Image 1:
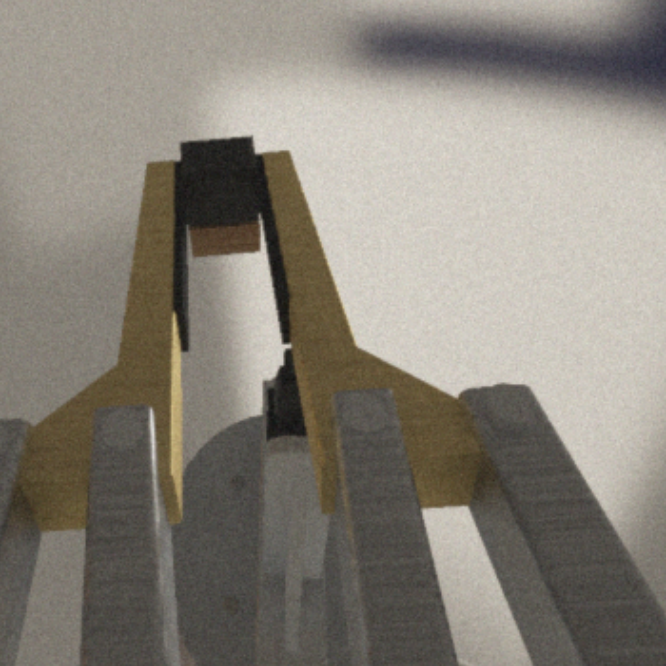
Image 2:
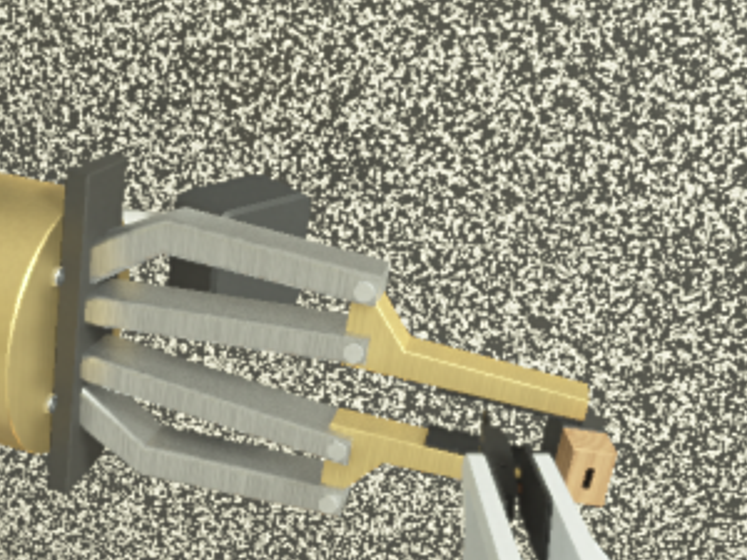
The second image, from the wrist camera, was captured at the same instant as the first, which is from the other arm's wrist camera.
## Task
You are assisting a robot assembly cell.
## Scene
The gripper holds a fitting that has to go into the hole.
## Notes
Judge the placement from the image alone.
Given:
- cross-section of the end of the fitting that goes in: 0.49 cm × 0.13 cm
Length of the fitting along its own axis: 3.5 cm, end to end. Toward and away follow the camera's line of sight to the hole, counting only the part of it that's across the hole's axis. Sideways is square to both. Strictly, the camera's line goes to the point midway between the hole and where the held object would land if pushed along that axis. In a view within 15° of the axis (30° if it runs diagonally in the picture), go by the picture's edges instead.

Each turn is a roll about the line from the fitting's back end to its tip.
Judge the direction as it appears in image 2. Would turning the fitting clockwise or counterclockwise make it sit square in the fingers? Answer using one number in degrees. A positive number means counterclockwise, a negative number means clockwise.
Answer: 5
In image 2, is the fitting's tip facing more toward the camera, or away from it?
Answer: away
